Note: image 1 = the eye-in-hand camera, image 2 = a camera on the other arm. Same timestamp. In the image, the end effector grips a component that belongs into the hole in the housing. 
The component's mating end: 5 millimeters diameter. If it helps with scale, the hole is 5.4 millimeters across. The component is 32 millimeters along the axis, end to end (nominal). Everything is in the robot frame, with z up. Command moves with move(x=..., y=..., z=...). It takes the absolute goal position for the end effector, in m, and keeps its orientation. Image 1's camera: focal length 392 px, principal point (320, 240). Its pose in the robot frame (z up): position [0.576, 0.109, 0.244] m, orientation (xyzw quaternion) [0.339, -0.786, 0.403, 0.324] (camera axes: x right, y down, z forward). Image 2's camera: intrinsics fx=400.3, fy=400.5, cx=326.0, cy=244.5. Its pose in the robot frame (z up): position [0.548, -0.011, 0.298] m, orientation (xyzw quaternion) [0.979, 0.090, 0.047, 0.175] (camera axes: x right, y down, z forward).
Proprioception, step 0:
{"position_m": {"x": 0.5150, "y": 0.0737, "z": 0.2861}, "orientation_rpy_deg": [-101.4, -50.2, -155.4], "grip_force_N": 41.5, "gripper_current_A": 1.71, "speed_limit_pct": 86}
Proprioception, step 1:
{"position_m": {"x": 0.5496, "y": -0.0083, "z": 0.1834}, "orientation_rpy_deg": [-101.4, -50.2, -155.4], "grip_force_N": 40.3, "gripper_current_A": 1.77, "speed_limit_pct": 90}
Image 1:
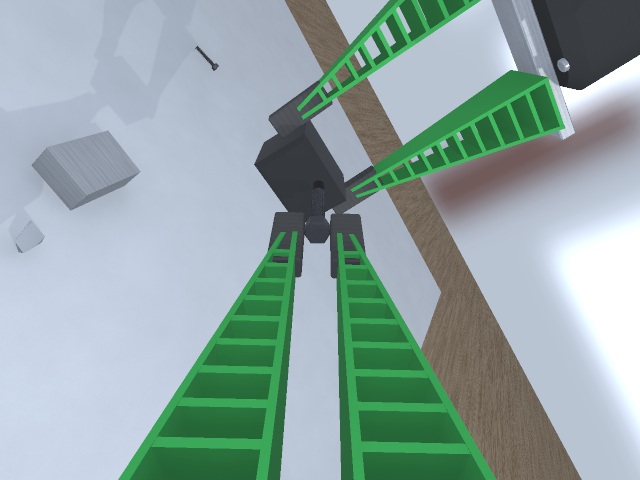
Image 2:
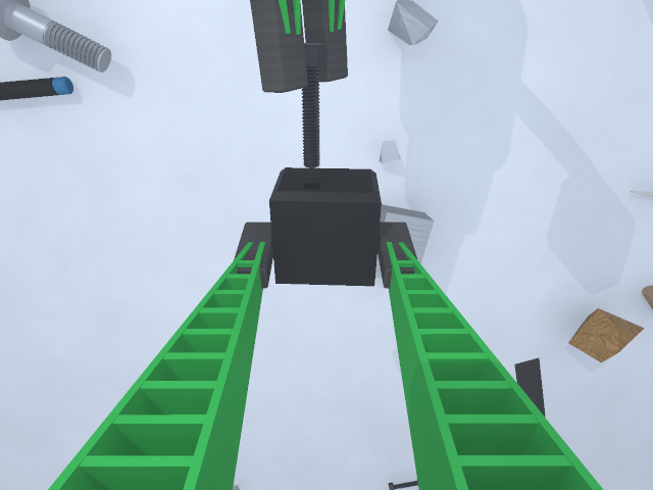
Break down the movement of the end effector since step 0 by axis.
{"x": 0.0346, "y": -0.0820, "z": -0.1027}
